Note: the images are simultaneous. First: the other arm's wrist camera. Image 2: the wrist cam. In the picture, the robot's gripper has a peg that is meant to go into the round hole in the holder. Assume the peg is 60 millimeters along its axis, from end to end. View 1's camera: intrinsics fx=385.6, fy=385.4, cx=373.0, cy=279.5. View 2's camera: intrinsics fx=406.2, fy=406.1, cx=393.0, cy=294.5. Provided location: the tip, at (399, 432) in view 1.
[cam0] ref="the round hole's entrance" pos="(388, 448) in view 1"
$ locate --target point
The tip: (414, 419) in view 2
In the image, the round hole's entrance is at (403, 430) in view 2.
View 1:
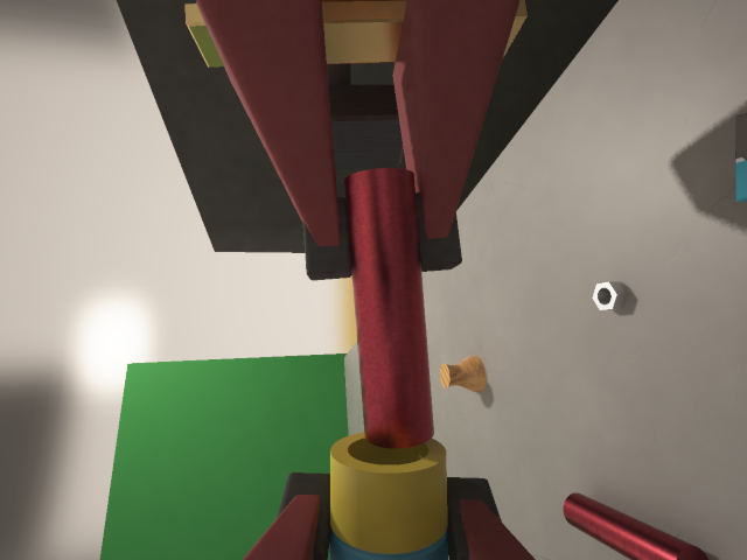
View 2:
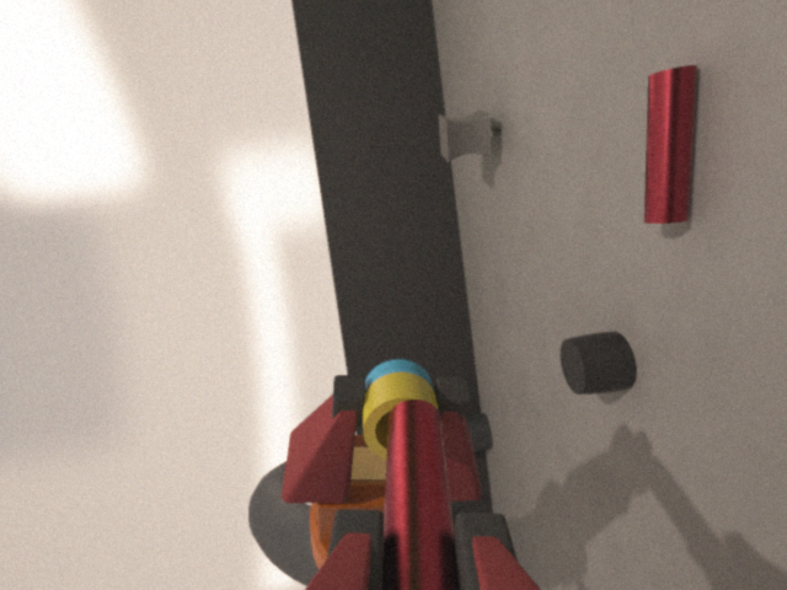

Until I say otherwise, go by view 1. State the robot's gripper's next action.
Swing the peg's rear end 4° to the right and 5° further from the camera, pivoting on its tip. Shift the peg 2.6 mm to the left and 5.9 mm nearer to the camera. Then slide it straight in.
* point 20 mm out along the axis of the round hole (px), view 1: (387, 357)
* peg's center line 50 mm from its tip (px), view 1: (382, 221)
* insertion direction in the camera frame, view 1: [0.00, 1.00, -0.07]
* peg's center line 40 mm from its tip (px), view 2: (418, 548)
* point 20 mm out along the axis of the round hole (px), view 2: (409, 480)
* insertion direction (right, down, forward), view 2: [-0.06, -0.37, 0.93]
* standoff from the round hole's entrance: 1.6 mm
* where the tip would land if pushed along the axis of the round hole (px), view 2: (413, 416)
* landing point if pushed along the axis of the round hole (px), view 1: (399, 439)
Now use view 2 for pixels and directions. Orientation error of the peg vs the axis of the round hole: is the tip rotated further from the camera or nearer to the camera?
nearer
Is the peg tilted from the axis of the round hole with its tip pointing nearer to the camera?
yes
